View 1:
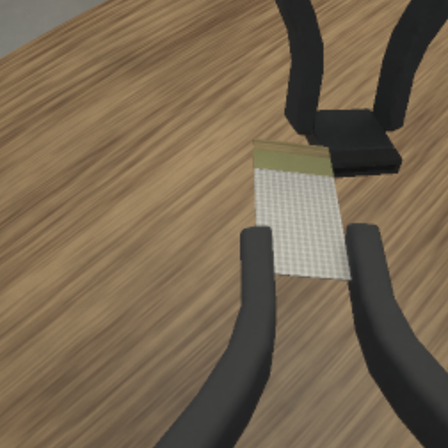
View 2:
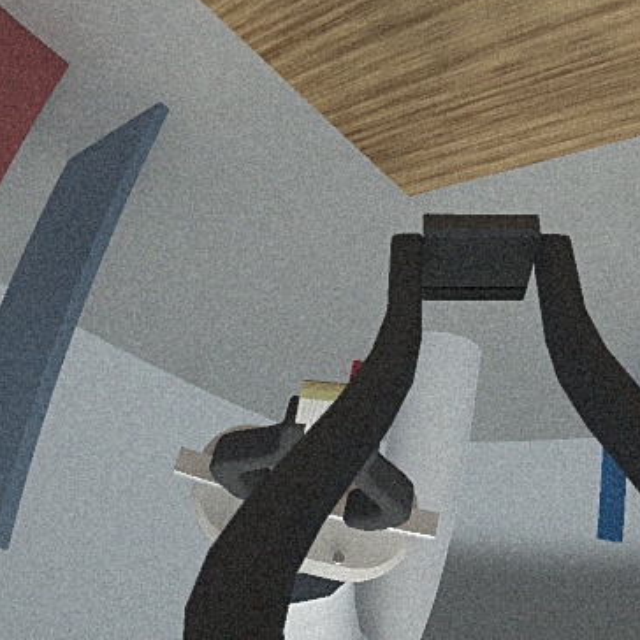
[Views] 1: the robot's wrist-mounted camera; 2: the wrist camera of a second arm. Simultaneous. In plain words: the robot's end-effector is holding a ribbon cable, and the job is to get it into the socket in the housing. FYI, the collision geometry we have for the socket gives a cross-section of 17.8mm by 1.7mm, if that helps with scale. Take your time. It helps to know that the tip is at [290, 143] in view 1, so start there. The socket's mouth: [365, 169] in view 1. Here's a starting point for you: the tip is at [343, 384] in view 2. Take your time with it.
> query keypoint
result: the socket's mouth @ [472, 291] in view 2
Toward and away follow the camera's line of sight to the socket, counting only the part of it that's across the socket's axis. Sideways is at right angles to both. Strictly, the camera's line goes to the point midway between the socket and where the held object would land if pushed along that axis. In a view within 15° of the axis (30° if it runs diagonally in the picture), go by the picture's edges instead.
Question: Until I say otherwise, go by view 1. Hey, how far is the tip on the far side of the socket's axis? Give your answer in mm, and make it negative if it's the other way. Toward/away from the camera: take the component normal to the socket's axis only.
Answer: -29.5

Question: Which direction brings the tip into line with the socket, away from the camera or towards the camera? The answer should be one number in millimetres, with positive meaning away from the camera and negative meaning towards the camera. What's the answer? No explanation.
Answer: 29.5

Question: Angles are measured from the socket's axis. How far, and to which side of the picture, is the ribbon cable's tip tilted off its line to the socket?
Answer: 11° to the right

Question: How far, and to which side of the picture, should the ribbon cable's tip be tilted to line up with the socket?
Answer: 11° to the left
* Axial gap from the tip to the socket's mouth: 9.1 mm
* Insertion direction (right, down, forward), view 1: [-0.24, -0.68, 0.69]

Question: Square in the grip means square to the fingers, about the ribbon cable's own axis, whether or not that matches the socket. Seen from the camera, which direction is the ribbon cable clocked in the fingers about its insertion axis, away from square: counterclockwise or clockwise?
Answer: clockwise

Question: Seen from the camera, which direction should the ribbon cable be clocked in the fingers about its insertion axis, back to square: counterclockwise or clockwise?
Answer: counterclockwise

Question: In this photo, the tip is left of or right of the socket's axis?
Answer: Left
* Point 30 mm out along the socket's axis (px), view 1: [413, 255]

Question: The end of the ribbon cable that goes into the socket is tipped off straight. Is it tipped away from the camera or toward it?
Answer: away
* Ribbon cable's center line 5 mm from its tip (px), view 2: [340, 392]
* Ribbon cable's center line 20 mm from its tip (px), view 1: [297, 206]
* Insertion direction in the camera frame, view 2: [0.01, -0.63, -0.78]
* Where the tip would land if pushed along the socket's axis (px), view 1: [278, 118]
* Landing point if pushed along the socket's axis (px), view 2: [338, 366]
